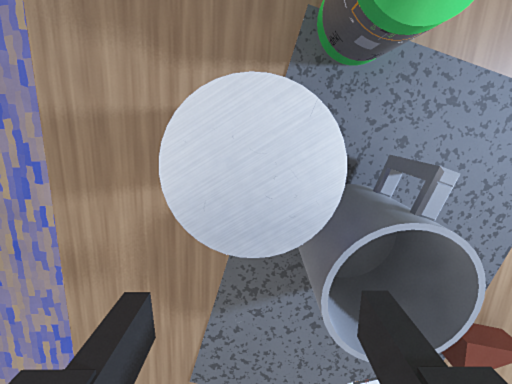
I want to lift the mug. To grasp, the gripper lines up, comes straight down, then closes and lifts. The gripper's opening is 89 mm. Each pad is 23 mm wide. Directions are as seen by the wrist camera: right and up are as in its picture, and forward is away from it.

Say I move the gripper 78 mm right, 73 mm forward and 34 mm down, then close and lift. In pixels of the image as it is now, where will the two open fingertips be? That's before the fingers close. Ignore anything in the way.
(303, 314) and (428, 313)

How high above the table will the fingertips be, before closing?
48 mm

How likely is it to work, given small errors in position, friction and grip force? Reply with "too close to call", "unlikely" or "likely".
unlikely
